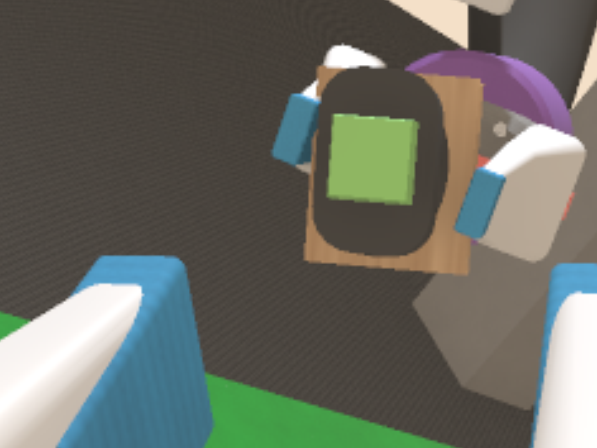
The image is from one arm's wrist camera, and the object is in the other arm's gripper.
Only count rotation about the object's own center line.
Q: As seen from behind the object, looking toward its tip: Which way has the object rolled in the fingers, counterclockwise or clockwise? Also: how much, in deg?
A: 17° clockwise

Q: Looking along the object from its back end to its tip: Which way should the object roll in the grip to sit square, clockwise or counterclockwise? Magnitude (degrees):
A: 17° counterclockwise

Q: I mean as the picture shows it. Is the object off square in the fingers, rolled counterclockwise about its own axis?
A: yes

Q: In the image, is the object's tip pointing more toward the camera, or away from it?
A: toward
